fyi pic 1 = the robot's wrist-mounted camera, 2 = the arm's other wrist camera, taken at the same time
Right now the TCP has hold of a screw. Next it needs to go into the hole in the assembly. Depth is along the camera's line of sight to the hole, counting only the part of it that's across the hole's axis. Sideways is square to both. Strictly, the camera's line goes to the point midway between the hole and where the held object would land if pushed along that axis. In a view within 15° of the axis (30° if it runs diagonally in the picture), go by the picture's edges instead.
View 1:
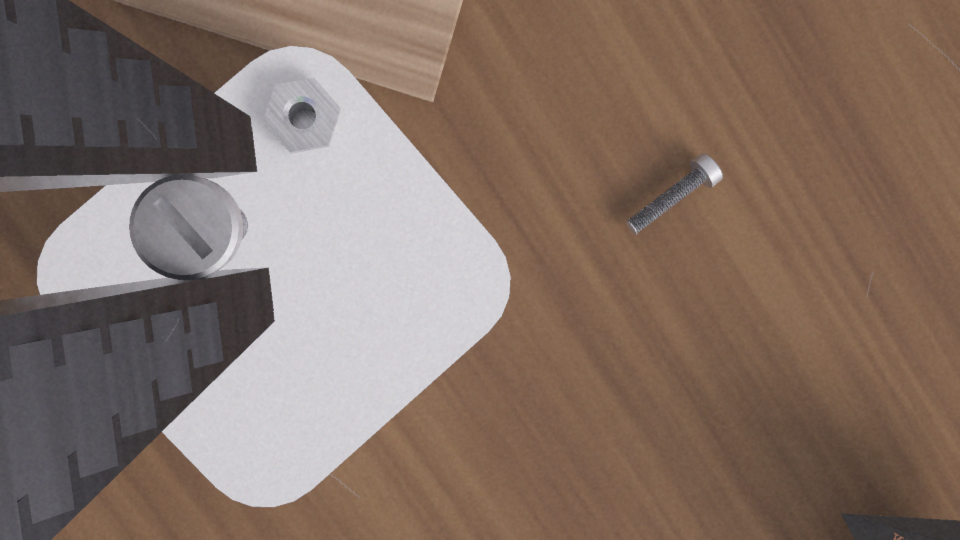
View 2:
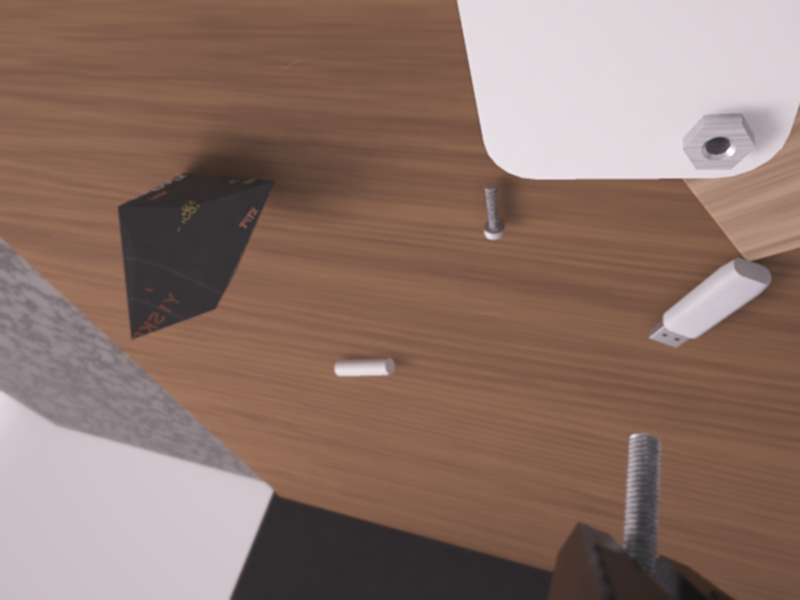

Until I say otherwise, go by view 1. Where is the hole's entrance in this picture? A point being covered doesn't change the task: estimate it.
(301, 115)

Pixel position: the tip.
(228, 225)

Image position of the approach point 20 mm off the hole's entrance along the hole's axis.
(294, 101)

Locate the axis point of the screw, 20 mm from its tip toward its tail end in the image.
(191, 227)

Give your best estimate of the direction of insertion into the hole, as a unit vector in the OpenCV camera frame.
[-0.14, -0.07, 0.99]

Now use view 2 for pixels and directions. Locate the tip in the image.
(645, 439)

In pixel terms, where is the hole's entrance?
(718, 148)

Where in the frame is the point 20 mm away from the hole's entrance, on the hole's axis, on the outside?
(719, 215)

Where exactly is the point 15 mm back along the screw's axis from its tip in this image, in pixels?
(639, 554)

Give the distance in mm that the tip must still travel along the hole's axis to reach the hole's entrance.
76.3 mm

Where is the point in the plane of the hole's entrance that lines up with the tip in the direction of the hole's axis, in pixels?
(664, 94)

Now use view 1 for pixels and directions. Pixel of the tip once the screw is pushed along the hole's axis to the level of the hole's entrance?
(285, 218)

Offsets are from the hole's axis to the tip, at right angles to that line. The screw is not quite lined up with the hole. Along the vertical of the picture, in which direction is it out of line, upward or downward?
Downward

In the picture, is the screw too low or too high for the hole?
It's too low in the picture.

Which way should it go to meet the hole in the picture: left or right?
Right

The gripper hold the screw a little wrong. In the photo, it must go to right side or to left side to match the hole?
Right side
